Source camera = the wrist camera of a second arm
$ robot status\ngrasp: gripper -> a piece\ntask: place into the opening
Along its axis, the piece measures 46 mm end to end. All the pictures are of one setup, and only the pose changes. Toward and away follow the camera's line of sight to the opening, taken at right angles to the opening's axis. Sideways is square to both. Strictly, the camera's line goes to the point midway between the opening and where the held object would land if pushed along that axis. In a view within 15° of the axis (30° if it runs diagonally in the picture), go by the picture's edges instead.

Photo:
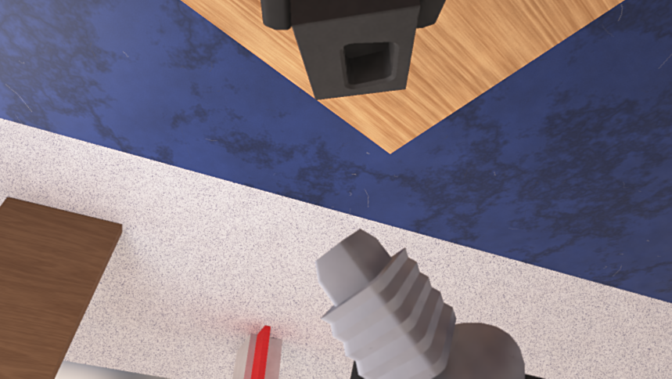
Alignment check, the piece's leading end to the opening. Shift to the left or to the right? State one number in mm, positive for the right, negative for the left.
+11.7
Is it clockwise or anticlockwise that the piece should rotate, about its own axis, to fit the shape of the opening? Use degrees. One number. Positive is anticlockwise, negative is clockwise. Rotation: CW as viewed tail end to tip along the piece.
-23
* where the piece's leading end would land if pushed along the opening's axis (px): (327, 70)
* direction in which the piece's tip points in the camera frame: [-0.58, -0.77, 0.25]

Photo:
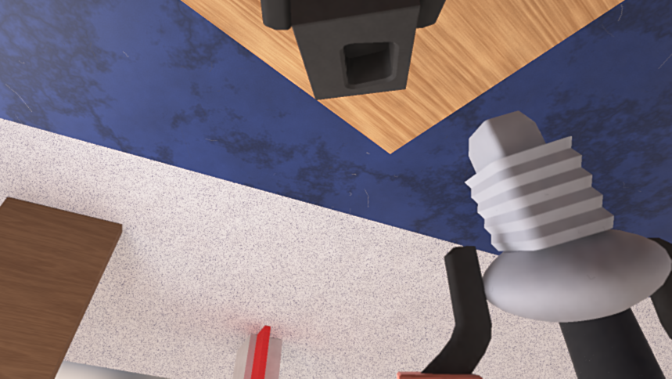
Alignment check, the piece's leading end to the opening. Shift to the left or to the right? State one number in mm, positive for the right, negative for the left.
-28.7
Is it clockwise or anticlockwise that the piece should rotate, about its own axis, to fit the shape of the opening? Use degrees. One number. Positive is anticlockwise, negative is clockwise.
0
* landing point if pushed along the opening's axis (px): (479, 57)
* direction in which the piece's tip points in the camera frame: [-0.28, -0.92, 0.26]

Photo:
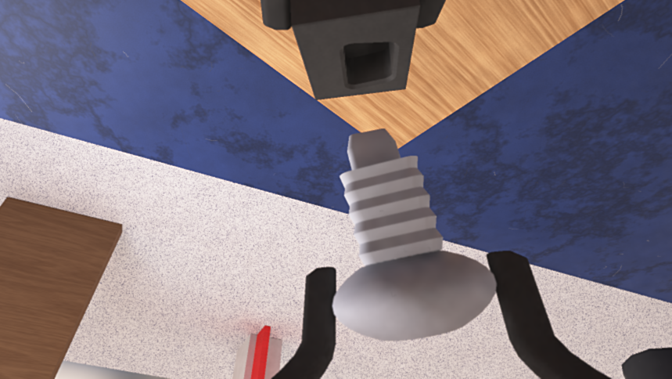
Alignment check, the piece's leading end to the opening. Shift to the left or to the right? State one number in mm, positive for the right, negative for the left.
+2.3
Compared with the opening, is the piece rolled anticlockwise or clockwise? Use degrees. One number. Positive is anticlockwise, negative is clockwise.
+2
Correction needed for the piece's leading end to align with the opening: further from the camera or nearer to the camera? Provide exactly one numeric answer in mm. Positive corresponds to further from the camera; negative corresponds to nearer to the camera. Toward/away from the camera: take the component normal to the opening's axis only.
+1.2
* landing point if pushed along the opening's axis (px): (361, 65)
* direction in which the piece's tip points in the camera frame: [-0.19, -0.93, 0.31]

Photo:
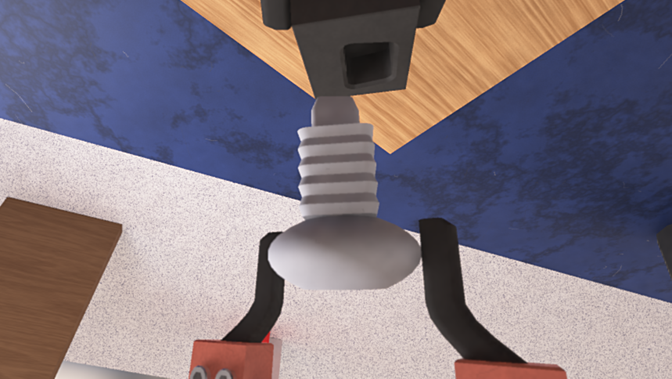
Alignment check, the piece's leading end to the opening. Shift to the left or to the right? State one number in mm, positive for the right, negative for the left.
+10.0
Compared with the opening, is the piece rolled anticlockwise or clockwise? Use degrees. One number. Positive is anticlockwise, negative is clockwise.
-1
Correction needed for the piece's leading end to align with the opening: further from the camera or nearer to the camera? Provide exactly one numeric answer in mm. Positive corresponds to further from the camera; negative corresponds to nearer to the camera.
+2.1
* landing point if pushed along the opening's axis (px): (333, 67)
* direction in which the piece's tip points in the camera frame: [-0.01, -0.96, 0.28]

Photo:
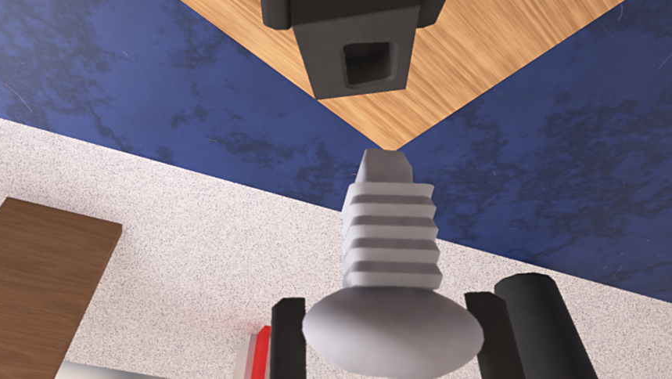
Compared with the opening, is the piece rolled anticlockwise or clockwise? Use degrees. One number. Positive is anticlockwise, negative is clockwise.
-9
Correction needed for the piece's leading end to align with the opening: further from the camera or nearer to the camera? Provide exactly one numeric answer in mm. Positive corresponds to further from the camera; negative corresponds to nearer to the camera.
+3.4
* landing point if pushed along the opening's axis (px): (369, 60)
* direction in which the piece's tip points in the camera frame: [0.04, -0.93, 0.37]

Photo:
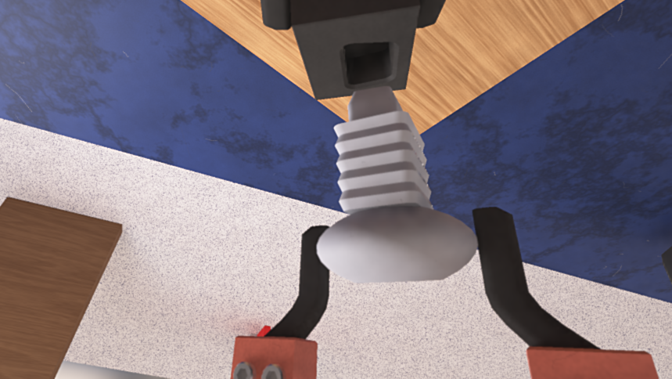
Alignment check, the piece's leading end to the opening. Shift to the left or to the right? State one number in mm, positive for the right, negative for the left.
-1.4
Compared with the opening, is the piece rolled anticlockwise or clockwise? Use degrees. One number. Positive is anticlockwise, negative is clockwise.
+15
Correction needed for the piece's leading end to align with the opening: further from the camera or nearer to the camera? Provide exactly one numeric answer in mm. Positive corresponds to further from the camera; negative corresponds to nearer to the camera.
+1.8
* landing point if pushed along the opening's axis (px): (374, 62)
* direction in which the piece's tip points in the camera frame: [-0.04, -0.96, 0.29]
